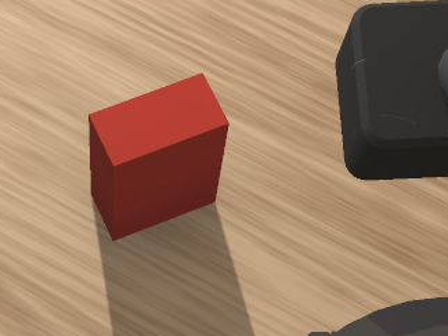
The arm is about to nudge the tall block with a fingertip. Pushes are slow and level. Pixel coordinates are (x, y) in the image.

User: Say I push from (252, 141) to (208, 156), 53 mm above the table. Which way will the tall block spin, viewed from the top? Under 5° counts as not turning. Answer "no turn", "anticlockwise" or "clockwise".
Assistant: clockwise
